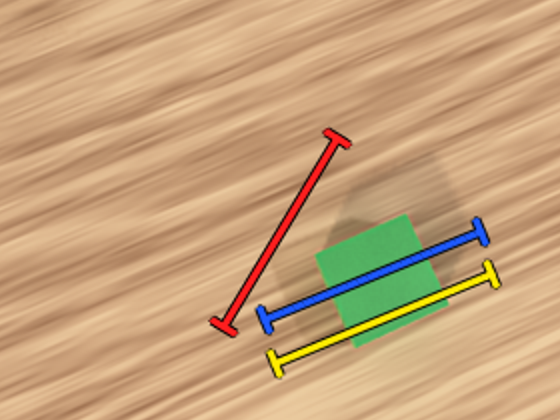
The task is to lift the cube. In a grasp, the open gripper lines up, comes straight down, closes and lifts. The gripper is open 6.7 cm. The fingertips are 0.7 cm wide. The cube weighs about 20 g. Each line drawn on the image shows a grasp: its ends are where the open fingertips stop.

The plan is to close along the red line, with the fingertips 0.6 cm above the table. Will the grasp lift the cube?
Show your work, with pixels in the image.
Open fingertips: [223, 326] and [337, 138]
Way in: clear.
Between the pads: nothing. They close 1.0 cm to the side of it.
Answer: No.
